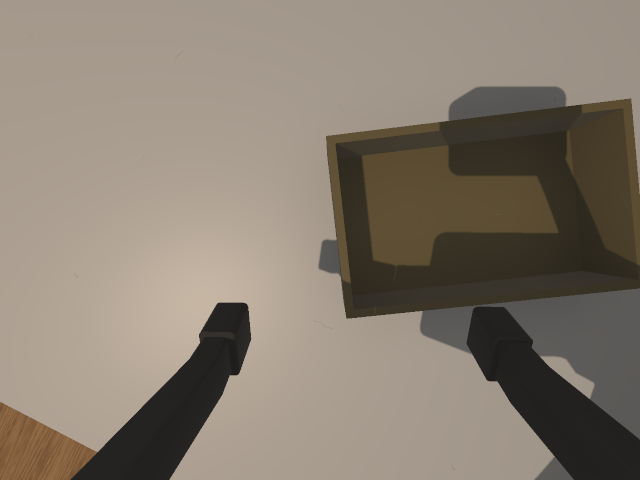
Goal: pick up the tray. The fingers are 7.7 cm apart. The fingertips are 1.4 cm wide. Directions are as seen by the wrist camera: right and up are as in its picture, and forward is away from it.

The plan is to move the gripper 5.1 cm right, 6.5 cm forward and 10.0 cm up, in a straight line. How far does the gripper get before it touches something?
About 7.8 cm
